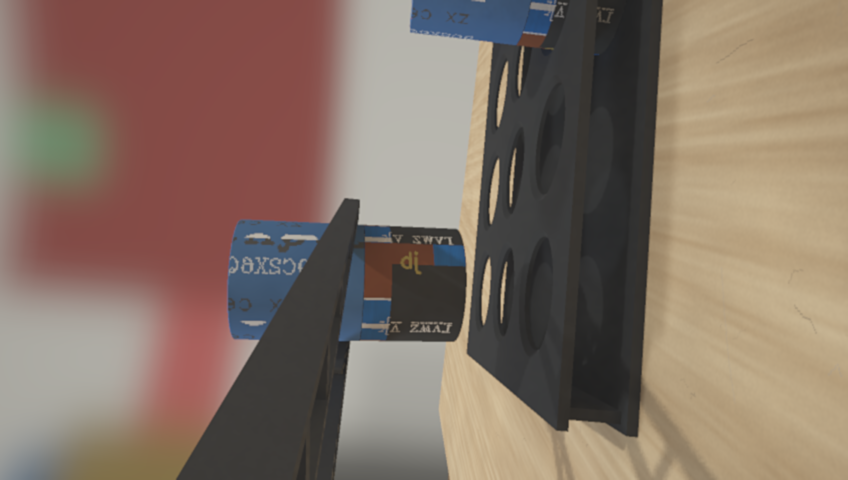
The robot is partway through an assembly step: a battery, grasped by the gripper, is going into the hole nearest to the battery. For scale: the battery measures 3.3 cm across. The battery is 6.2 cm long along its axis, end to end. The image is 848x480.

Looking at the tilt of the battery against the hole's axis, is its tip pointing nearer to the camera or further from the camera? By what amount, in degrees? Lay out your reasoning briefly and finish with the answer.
Tip at (454, 284)
50 mm back along its center line: (278, 280)
If it were straight, that would be at (282, 268)
The difference has a component of 3.3 px nearer to the camera
At about 0.68 px/mm, that's 3.3 / 0.68 = 4.9 mm
Its tail end leans asin(4.9 / 50) = 6° that way, so its tip points further from the camera
Answer: 6° further

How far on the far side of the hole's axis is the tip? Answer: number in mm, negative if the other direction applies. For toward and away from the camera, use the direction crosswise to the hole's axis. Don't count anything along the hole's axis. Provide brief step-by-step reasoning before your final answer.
Tip at (454, 284), hole at (534, 292)
Gap along the axis ≈ 23.7 mm
Pushed straight in, it lands at (534, 292)
Its miss has a component of 0.0 px further from the camera
Scale that way ≈ 0.87 px/mm
Offset = 0.0 / 0.87 = 0.0 mm
Answer: 0.0
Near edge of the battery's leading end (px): (467, 285)
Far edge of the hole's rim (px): (520, 291)
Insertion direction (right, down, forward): [0.99, 0.10, 0.05]
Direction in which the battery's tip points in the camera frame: [0.99, 0.04, 0.16]
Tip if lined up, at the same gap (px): (454, 284)
